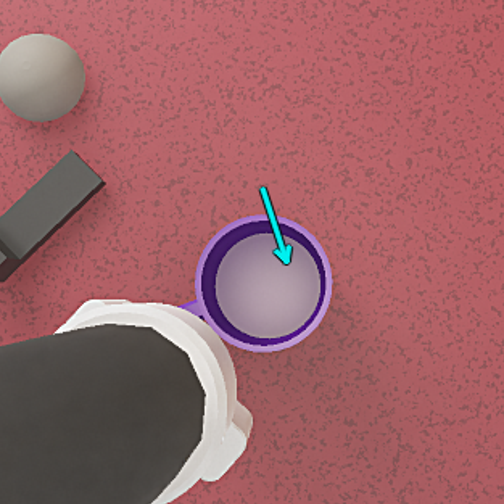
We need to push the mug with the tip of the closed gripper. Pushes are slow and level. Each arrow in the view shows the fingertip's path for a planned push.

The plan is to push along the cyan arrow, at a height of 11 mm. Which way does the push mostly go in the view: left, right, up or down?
down

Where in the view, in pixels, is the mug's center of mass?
(257, 287)

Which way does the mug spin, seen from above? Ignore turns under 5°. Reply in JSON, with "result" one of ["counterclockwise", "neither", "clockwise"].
{"result": "clockwise"}
